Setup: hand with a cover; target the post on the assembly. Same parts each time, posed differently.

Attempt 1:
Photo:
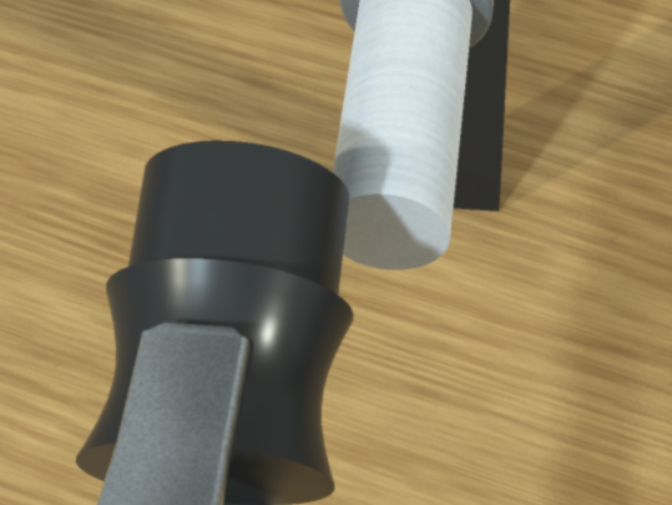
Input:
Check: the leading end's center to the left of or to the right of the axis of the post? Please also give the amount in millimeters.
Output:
22 mm left
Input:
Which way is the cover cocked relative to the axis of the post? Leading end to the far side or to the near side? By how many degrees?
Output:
14 degrees to the near side
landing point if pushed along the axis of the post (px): (251, 165)
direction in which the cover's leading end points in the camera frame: [0.06, -0.93, 0.36]
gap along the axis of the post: 4 mm

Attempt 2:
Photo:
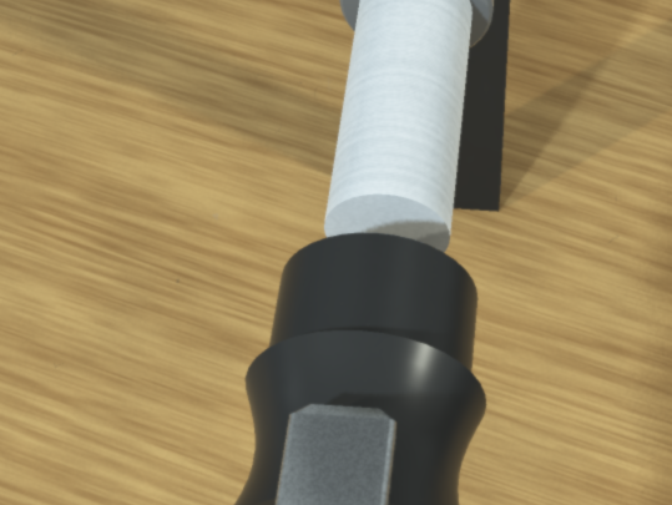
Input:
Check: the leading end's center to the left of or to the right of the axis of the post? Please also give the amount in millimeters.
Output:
0 mm
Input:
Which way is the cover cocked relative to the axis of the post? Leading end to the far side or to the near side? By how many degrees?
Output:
0 degrees
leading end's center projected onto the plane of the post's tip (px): (387, 233)
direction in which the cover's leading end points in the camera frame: [0.05, -0.81, 0.58]
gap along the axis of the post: 11 mm

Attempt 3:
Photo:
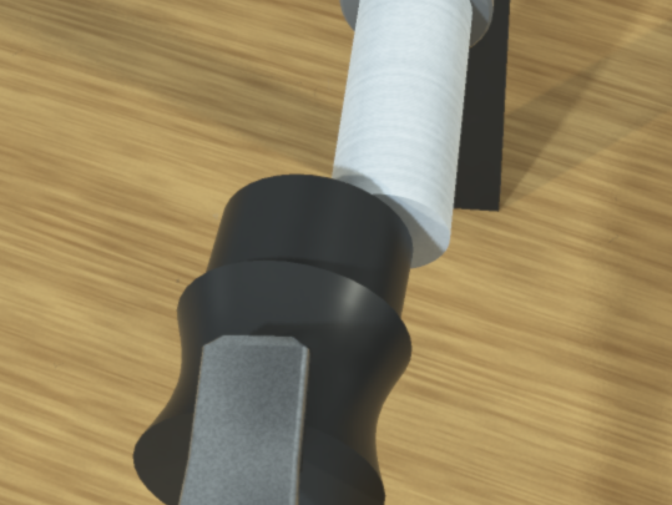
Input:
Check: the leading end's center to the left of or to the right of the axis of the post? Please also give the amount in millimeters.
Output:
10 mm left
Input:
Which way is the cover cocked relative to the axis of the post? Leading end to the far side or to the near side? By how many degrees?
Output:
2 degrees to the far side
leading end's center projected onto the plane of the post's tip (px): (319, 227)
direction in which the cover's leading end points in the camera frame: [0.10, -0.78, 0.62]
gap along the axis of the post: 2 mm

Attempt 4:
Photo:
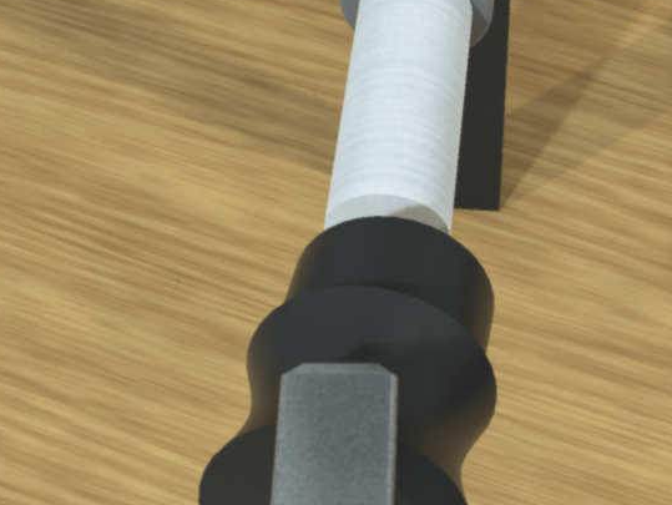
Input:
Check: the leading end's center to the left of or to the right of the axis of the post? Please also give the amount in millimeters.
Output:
2 mm right
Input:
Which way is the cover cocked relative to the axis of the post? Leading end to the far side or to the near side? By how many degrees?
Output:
14 degrees to the far side
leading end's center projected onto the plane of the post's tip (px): (404, 212)
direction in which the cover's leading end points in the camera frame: [0.10, -0.63, 0.77]
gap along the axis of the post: 15 mm

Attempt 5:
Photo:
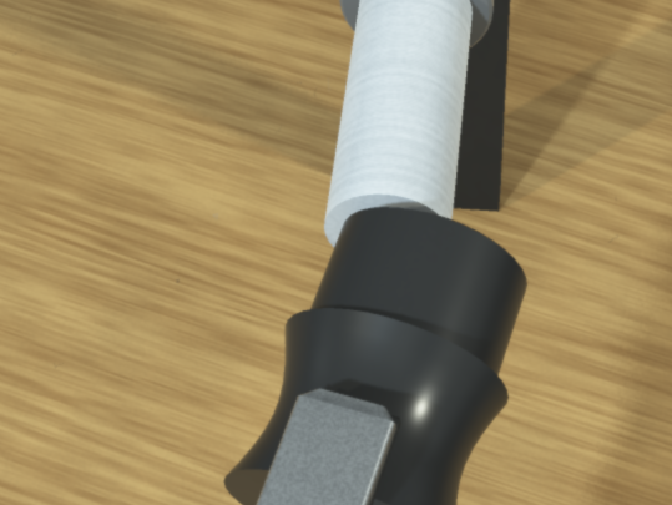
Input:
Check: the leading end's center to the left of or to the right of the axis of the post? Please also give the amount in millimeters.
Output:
8 mm right
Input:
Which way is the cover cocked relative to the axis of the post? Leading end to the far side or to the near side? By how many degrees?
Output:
11 degrees to the near side
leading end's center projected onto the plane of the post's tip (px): (437, 235)
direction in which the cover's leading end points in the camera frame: [0.28, -0.86, 0.42]
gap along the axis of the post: 4 mm

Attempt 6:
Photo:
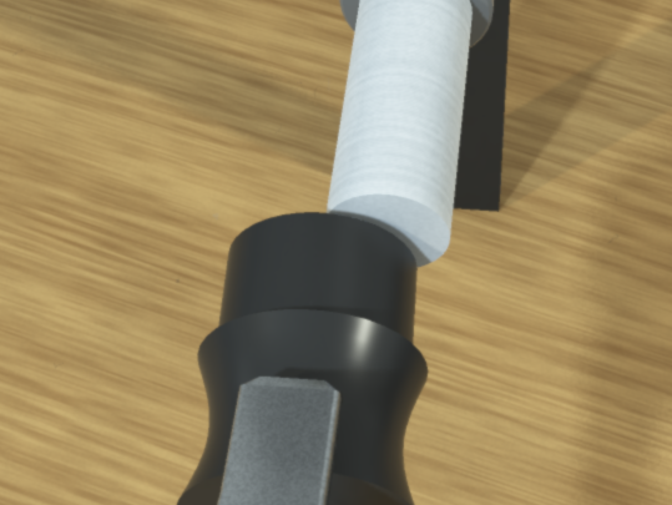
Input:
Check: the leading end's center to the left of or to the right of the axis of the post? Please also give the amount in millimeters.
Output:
9 mm left
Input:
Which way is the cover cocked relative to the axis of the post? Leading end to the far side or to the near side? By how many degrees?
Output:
3 degrees to the near side
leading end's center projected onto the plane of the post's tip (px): (324, 255)
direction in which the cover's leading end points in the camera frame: [0.01, -0.85, 0.53]
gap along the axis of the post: 2 mm

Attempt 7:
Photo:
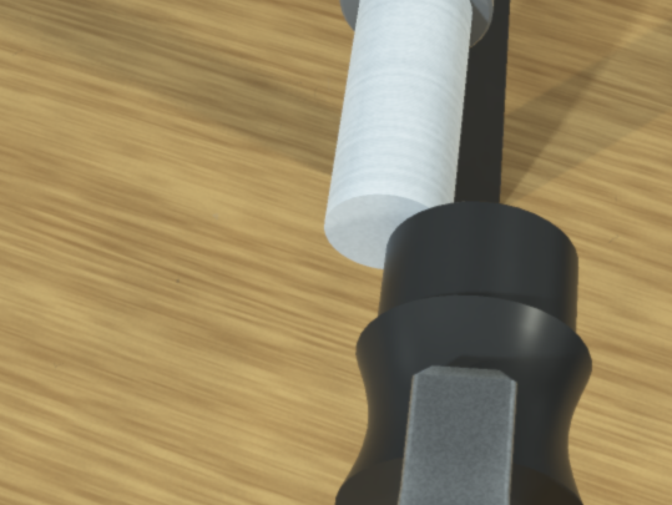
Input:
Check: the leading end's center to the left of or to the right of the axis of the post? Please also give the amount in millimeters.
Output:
15 mm right
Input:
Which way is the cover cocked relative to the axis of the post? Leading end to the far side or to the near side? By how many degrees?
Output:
0 degrees
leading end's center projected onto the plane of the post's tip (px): (484, 239)
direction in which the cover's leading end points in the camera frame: [0.05, -0.81, 0.58]
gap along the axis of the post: 4 mm

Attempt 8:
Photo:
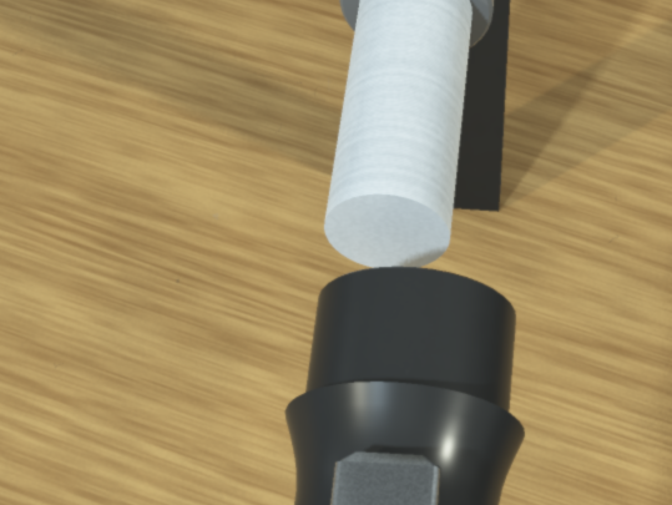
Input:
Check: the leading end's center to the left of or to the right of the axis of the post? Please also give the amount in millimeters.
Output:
6 mm right
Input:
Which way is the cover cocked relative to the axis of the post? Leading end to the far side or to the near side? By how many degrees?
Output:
10 degrees to the near side
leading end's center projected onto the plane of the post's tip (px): (425, 235)
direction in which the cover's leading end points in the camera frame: [0.06, -0.90, 0.43]
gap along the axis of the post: 14 mm
